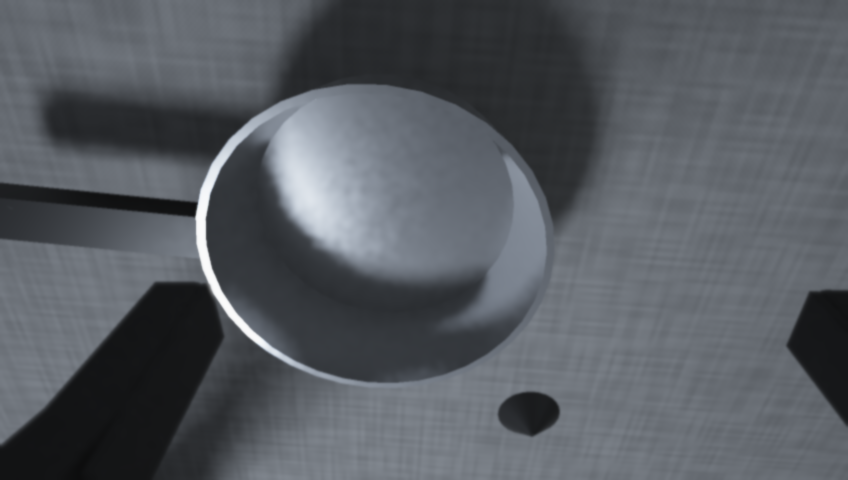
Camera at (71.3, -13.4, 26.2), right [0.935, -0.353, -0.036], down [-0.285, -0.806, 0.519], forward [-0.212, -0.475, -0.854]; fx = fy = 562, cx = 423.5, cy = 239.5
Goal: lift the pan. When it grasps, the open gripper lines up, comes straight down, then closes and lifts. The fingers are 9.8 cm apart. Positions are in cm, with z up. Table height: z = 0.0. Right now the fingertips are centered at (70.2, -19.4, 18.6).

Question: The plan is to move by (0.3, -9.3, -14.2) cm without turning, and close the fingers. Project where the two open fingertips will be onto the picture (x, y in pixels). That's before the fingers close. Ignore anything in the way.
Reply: (433, 266) and (646, 268)

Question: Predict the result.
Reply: It swings in the fingers, since they grip too far from its center of mass.
